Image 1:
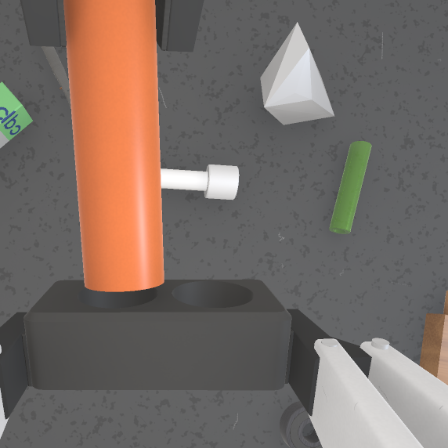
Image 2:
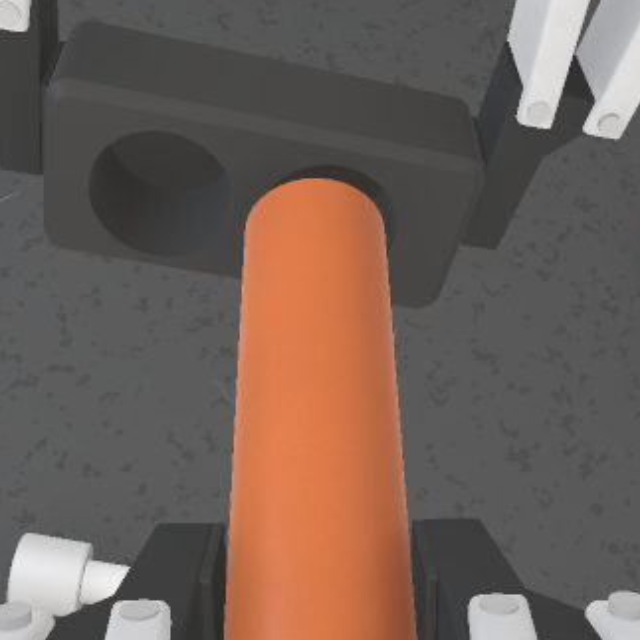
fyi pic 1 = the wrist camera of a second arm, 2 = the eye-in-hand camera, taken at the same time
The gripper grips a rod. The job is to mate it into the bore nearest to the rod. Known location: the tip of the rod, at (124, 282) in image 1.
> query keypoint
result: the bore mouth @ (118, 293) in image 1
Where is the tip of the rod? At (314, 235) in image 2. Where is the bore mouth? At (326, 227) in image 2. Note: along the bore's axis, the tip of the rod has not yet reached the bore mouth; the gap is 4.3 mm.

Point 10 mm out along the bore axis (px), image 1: (116, 267)
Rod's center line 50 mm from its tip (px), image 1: (116, 136)
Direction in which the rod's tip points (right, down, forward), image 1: [0.04, 0.98, 0.20]
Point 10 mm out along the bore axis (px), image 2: (327, 256)
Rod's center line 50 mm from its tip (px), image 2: (317, 428)
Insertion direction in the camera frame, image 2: [0.00, -0.73, 0.68]
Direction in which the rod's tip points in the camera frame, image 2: [-0.01, -0.80, 0.60]
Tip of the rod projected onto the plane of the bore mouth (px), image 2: (314, 223)
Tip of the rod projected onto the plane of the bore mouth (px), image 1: (125, 293)

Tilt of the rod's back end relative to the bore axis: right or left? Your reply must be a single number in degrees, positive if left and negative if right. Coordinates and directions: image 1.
1

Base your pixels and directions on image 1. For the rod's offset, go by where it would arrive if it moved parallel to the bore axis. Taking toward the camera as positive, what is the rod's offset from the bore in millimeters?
0.8 mm

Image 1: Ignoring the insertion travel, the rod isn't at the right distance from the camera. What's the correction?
Move it farther from the camera.

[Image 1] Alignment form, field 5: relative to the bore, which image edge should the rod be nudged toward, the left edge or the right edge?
Left edge

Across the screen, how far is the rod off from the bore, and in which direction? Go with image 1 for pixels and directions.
2.5 mm to the right

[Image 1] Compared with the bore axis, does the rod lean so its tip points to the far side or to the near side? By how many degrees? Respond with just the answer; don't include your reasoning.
Near side, 6 degrees

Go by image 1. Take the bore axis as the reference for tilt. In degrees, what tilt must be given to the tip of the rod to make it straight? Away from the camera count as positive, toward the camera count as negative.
+6°
